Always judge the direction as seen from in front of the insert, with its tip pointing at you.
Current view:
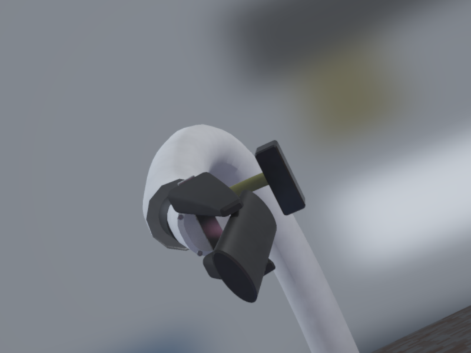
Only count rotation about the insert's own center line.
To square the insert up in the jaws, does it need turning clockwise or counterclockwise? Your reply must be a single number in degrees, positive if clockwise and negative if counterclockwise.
6.7
